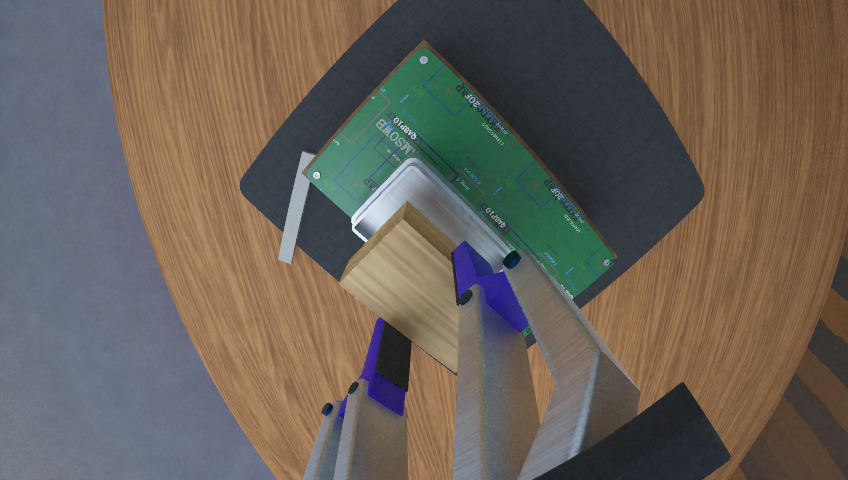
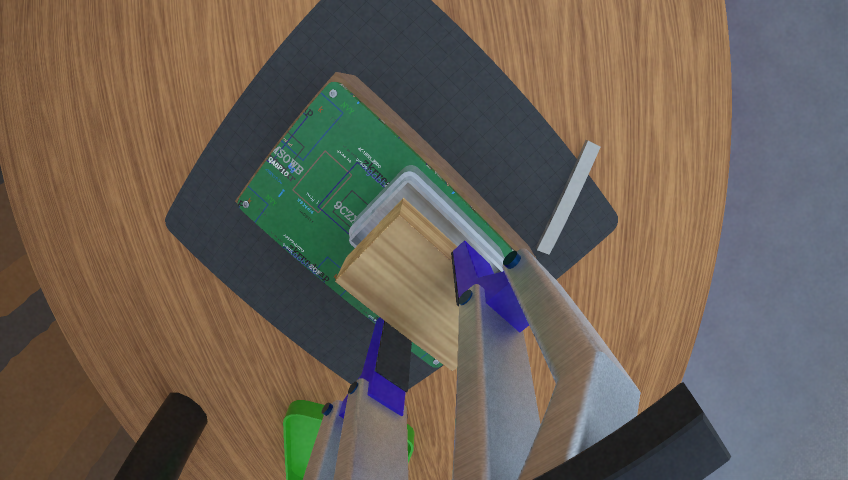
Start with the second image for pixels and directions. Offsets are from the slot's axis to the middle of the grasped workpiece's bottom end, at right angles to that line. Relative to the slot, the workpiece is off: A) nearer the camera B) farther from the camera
A
